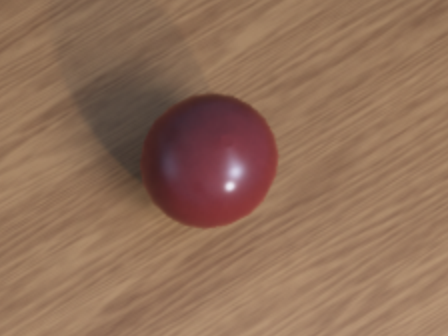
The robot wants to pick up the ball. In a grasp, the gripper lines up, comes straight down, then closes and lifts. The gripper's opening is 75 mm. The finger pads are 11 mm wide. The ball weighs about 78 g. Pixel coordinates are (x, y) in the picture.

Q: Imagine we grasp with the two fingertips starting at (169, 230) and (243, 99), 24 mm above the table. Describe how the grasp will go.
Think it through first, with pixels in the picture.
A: Way in: clear.
The fingers overlap it by 39 mm from their tips.
Width at the pads: 62 mm
Once gripped, the pads press on it head-on.
Weight: about 78 g
Center of mass: (207, 161), 1 mm horizontally from the middle of where it's gripped
The pads can hold that.
Answer: It's held firmly, and lifts cleanly.
